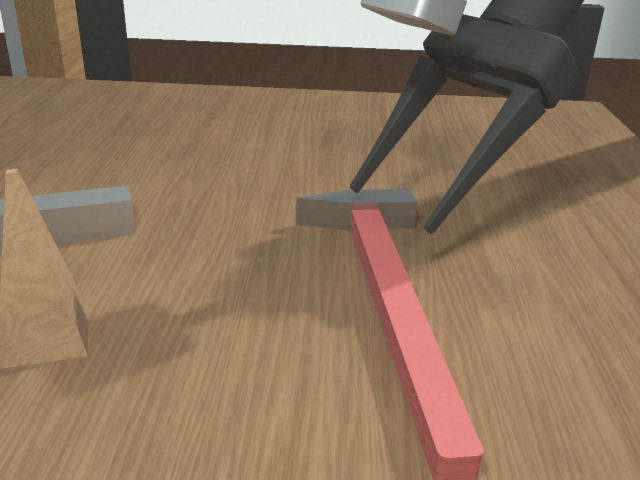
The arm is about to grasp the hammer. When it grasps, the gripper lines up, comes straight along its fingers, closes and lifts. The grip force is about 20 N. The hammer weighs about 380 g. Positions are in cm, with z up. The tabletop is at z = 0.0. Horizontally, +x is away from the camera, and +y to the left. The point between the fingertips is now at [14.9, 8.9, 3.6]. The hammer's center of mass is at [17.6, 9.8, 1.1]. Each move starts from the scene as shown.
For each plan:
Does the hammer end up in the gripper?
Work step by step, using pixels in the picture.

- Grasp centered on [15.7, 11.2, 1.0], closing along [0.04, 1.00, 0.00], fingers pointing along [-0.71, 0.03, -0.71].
Open fingertips: [302, 233] and [403, 238]
Their height above the table: 1.0 cm
Way in: clear.
The fingers overlap it by 1.6 cm from their tips.
Width at the pads: 2.1 cm
Once gripped, the pads press on it head-on.
Weight: about 380 g
Center of mass: [370, 222]
The pads can hold that.
Answer: Yes

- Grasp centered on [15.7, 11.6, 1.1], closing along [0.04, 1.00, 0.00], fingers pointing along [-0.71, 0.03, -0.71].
Open fingertips: [297, 232] and [398, 237]
Their height above the table: 1.1 cm
Way in: clear.
The fingers overlap it by 1.5 cm from their tips.
Width at the pads: 2.2 cm
Once gripped, the pads press on it head-on.
Weight: about 380 g
Center of mass: [370, 222]
The pads can hold that.
Answer: Yes

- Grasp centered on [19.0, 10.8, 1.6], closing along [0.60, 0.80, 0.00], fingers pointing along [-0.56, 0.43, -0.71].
Open fingertips: [318, 195] and [398, 223]
Their height above the table: 1.6 cm
Way in: clear.
The fingers overlap it by 1.6 cm from their tips.
They meet a corner or a slope.
That's too steep for friction to hold.
Answer: No

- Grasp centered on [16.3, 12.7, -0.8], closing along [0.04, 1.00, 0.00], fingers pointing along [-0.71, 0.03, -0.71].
Open fingertips: [283, 248] and [381, 253]
Their height above the table: -0.8 cm
Way in: a finger hits the hammer at [385, 196].
Answer: No

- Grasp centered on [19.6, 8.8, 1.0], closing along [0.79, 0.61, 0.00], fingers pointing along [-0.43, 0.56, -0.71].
Open fingertips: [351, 195] and [414, 231]
Their height above the table: 1.0 cm
Way in: clear.
The fingers overlap it by 2.4 cm from their tips.
Width at the pads: 3.8 cm
Once gripped, the pads press on it head-on.
Weight: about 380 g
Center of mass: [370, 222]
The pads can hold that.
Answer: Yes
